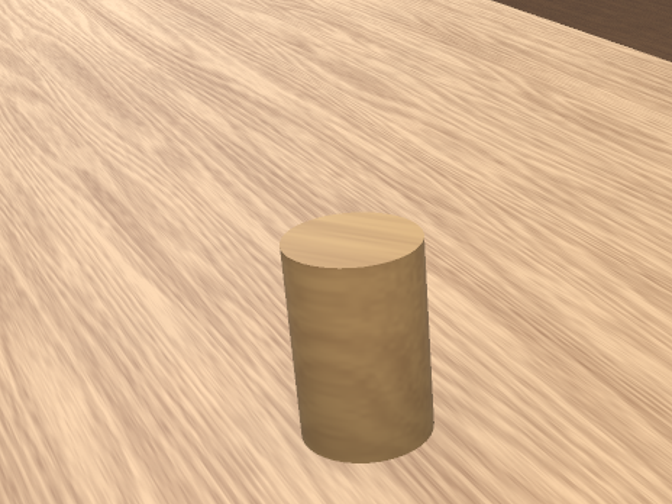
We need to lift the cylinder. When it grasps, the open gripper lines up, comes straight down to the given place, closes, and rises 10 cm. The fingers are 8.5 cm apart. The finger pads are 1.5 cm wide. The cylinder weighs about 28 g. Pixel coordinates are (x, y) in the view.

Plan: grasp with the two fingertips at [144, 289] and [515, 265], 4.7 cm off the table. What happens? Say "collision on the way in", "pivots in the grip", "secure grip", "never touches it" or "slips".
secure grip
